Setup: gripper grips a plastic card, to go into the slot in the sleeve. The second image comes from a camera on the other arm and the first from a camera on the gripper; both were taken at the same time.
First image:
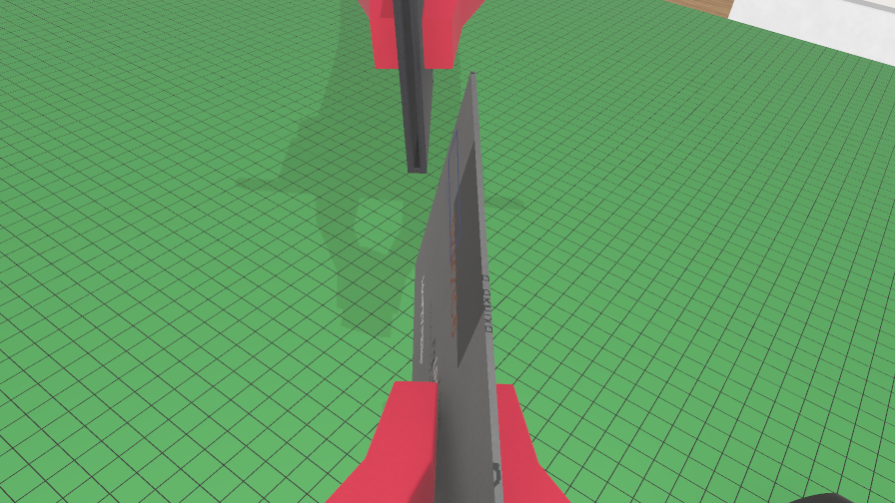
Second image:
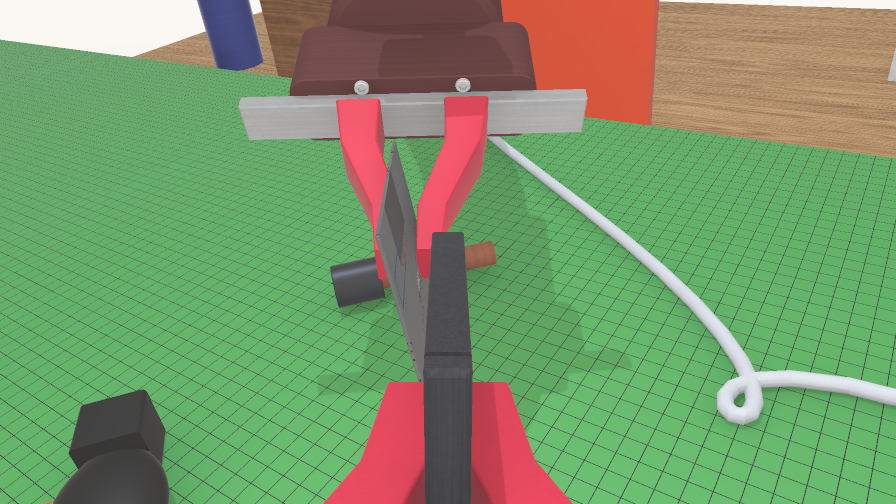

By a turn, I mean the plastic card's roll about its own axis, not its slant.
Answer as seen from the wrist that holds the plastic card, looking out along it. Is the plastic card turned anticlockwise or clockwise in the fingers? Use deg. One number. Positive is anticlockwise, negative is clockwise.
-12
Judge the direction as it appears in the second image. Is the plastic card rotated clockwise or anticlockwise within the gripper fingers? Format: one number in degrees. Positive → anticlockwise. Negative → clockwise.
+12
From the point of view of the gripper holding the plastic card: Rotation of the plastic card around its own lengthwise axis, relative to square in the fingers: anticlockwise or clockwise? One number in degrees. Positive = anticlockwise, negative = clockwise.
-12
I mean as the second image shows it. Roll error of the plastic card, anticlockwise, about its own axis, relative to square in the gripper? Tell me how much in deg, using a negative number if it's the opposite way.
+12
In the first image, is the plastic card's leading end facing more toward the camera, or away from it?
Away
